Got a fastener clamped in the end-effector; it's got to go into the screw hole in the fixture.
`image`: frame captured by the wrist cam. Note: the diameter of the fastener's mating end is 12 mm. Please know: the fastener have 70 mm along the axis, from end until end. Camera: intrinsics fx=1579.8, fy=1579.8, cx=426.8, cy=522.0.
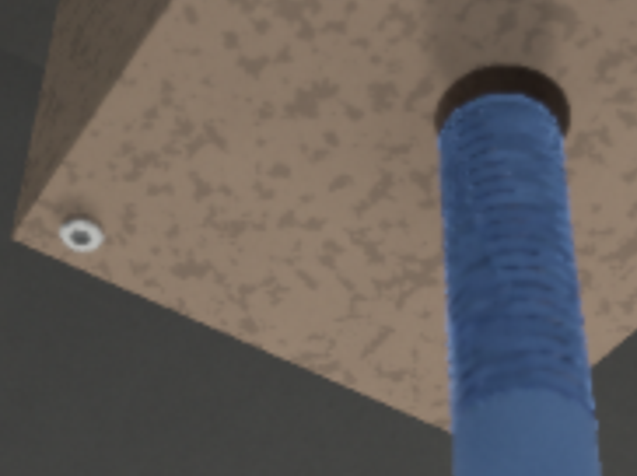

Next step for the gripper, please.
It's lined up and straight, so push it straight in.
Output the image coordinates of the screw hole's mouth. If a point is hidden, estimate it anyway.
(502, 120)
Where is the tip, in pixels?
(499, 140)
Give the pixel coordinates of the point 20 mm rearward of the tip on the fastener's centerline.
(511, 289)
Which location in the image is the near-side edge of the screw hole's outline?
(499, 64)
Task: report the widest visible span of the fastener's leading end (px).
121 px
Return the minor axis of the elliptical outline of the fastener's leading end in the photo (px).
95 px
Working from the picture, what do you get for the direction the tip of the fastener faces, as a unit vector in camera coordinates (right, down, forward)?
[-0.03, -0.80, 0.60]
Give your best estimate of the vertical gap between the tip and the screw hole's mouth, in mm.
3.5 mm
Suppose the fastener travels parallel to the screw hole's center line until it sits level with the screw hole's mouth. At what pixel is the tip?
(498, 116)
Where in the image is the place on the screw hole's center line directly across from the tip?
(503, 144)
